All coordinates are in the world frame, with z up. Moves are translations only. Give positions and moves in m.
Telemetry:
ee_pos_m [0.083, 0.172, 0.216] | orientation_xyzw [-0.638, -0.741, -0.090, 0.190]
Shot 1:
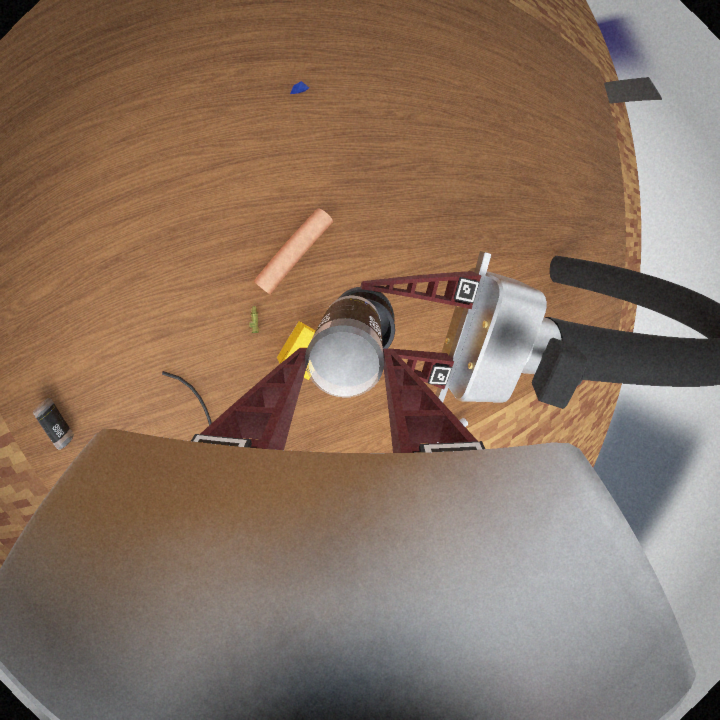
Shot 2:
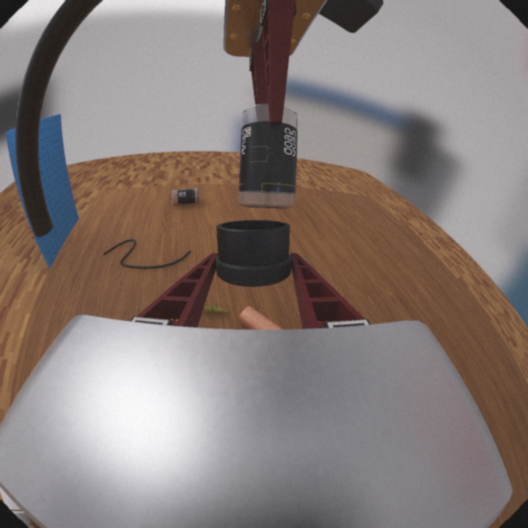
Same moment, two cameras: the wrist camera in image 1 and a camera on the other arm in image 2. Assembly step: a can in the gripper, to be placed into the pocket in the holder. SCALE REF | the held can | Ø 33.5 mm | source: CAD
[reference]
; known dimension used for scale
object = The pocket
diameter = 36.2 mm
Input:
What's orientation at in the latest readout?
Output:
[-0.638, -0.741, -0.090, 0.190]
